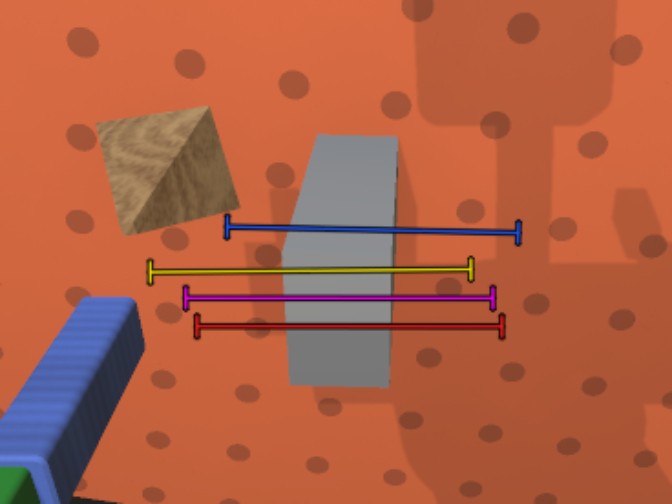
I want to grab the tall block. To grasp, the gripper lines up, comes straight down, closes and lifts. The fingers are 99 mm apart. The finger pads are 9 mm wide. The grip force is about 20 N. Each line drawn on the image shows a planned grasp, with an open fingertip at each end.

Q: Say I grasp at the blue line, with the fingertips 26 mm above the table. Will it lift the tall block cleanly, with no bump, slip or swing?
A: Yes
